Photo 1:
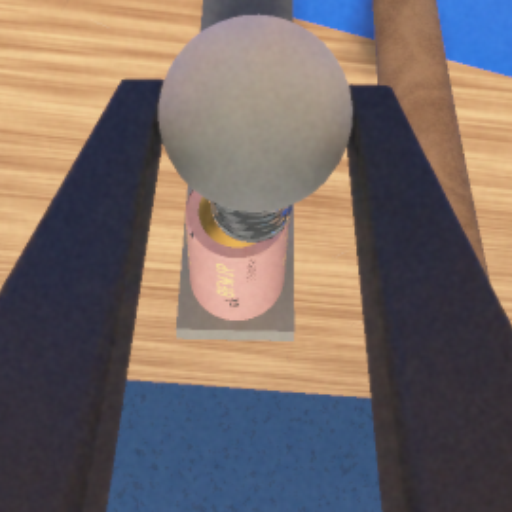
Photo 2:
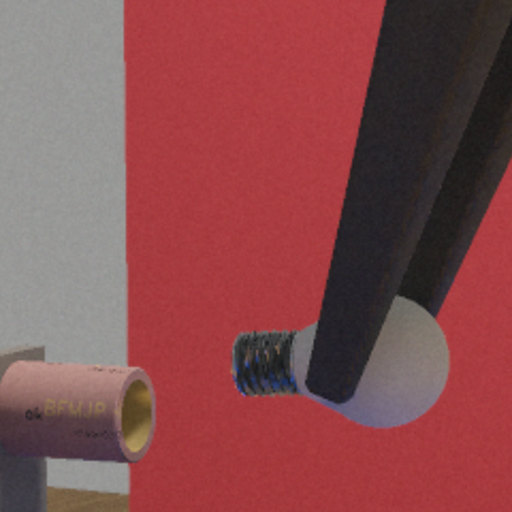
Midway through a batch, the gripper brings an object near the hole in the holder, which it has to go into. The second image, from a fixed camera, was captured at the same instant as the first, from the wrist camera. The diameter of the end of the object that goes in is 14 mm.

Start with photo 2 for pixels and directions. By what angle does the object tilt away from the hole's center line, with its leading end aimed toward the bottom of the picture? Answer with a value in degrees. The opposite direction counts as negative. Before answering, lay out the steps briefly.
Leading end at (243, 364)
30 mm back along its center line: (379, 360)
If it were straight, that would be at (379, 371)
The difference has a component of 10.5 px toward the top of the picture
At about 4.85 px/mm, that's 10.5 / 4.85 = 2.2 mm
Its rear end leans asin(2.2 / 30) = 4° that way, so its leading end points toward the bottom of the picture
Final answer: 4

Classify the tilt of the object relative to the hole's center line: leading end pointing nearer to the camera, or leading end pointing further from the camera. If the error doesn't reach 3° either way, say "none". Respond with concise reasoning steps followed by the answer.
Leading end at (243, 364)
30 mm back along its center line: (379, 360)
If it were straight, that would be at (379, 371)
The difference has a component of 1.0 px nearer to the camera
At about 1.62 px/mm, that's 1.0 / 1.62 = 0.6 mm
Its rear end leans asin(0.6 / 30) = 1° that way, so its leading end points further from the camera
Final answer: none

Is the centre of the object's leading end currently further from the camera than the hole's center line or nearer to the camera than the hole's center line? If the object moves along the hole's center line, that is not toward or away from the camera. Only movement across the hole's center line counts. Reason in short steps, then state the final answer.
Photo 2: leading end at (243, 364), hole at (136, 415)
Photo 1: leading end at (251, 204), hole at (237, 210)
Let g be the gap along the axis, d the offset away from photo 2's camera, and s the offset downward in photo 2
s ≈ -12.1 mm
In photo 2 it looks 21.2 mm out along the axis: 0.91 g + 0.42 d = 21.2
In photo 1 it looks 2.3 mm across the axis (right is positive): -0.99 d + 0.17 s = 2.3
Solving: g = 25.3 mm, d = -4.4 mm
Final answer: Nearer
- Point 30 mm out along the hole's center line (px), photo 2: (269, 423)
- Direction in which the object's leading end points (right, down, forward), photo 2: [-0.97, 0.01, 0.23]
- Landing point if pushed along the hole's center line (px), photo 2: (130, 357)
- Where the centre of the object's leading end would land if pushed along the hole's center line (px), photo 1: (249, 272)
